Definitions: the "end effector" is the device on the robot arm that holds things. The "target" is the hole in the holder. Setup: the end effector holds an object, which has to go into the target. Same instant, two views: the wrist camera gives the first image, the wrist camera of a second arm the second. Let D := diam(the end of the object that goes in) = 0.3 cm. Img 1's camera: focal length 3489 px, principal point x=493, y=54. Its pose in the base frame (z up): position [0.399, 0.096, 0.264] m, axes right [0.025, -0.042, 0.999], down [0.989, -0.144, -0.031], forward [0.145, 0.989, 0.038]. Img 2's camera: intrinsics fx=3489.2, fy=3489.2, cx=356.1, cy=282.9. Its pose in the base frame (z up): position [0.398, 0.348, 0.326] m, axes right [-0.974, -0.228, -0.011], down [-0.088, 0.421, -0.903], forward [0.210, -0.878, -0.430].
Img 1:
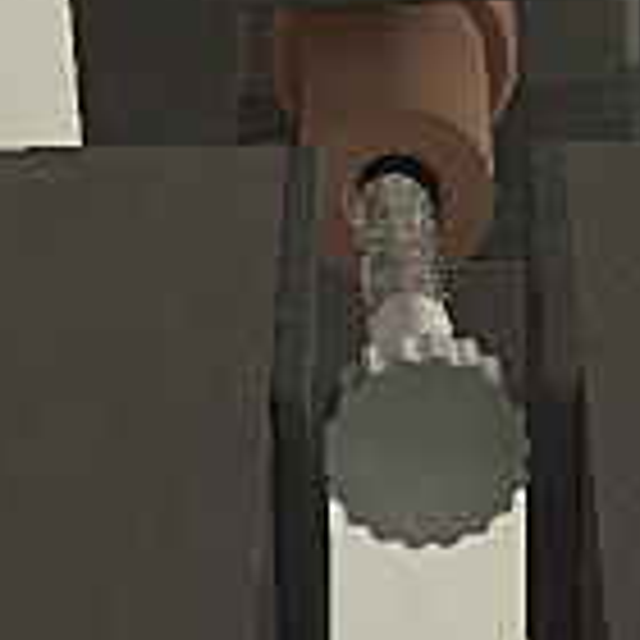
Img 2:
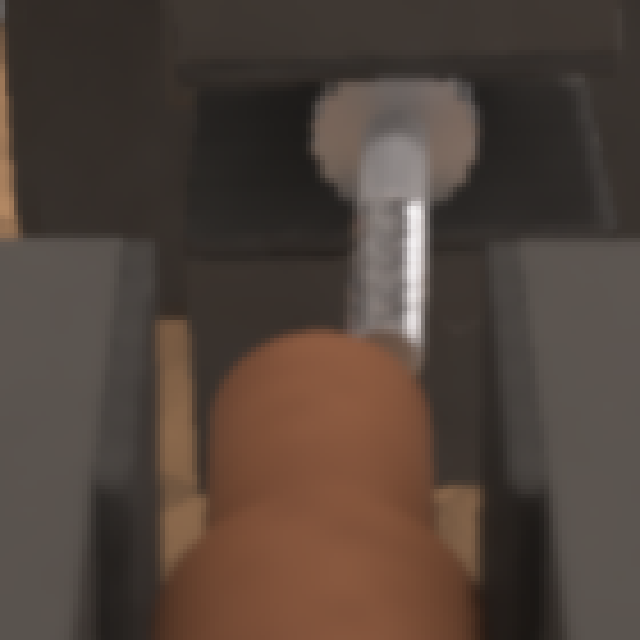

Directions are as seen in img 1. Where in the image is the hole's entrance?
x=396, y=198
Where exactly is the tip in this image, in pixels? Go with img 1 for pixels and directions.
x=393, y=207
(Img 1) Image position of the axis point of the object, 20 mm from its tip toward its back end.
x=422, y=428
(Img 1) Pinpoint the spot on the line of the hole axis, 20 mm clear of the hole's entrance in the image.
x=399, y=426
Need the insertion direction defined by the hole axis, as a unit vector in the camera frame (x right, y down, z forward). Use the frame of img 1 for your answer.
[-0.03, -0.37, 0.93]
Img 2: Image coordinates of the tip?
x=384, y=358
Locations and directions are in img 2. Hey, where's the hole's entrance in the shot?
x=320, y=431
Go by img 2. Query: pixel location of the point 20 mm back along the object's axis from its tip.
x=395, y=139
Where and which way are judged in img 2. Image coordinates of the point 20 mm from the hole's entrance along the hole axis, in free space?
x=321, y=215
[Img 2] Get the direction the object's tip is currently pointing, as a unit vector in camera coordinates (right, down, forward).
[-0.03, 0.46, -0.89]
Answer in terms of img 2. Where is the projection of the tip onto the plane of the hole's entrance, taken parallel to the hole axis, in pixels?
x=386, y=433
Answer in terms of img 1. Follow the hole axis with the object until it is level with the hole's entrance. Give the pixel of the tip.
x=392, y=144
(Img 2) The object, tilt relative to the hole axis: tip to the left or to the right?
left
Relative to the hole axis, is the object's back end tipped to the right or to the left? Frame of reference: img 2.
right
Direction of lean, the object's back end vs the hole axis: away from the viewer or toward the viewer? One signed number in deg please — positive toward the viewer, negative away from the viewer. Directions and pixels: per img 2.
2.7
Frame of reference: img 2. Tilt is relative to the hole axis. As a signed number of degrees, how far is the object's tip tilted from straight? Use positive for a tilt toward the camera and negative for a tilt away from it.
-2.7°
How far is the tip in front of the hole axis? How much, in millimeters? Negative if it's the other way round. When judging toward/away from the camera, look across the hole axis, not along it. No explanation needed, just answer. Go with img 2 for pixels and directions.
-0.1
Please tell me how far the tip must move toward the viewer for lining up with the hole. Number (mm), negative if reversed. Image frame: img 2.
0.1
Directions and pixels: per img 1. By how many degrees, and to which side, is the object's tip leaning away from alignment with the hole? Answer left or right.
2.6 degrees, left
